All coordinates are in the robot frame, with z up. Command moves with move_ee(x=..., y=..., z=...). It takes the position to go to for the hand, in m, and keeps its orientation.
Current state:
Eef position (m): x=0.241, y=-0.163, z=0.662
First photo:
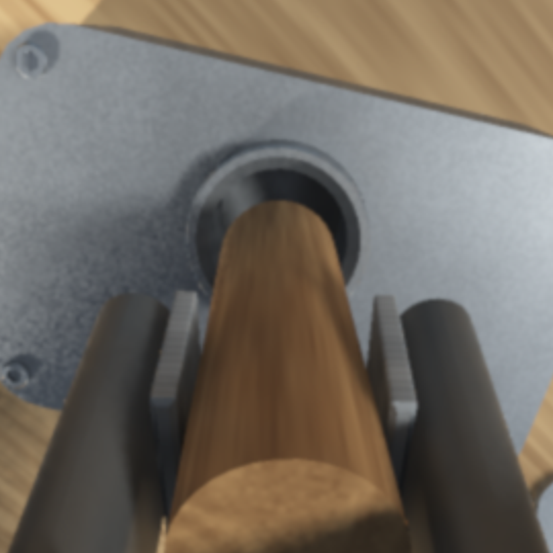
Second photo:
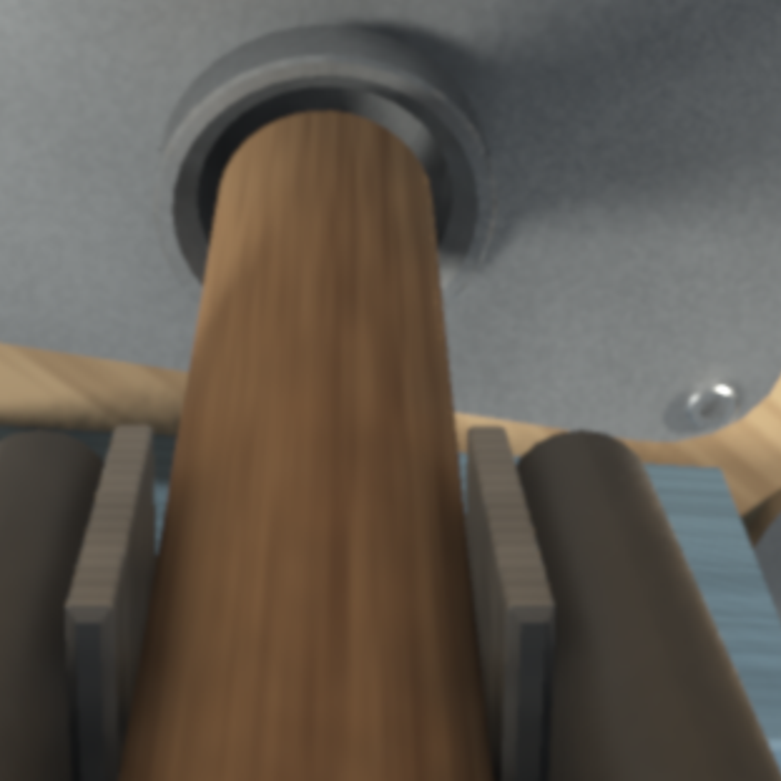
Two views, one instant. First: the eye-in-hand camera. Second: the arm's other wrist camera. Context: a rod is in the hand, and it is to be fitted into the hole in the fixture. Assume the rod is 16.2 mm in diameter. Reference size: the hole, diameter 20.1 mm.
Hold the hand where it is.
move_ee(x=0.241, y=-0.163, z=0.662)
